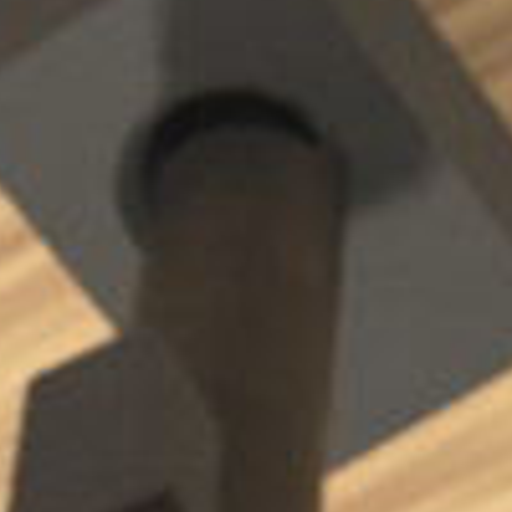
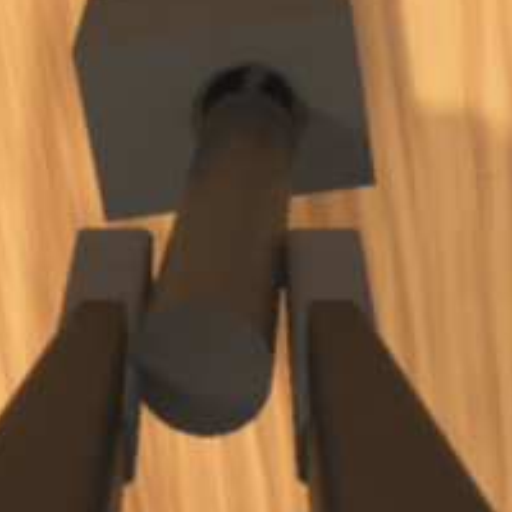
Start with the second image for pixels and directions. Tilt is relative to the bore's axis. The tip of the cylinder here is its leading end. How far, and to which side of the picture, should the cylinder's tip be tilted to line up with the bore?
6.1° to the left

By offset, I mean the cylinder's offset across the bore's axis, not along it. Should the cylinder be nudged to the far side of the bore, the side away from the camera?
No

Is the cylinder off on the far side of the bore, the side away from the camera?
Yes

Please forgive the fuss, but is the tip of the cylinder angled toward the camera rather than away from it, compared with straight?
No

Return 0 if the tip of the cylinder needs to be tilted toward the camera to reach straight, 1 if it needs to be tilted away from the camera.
0
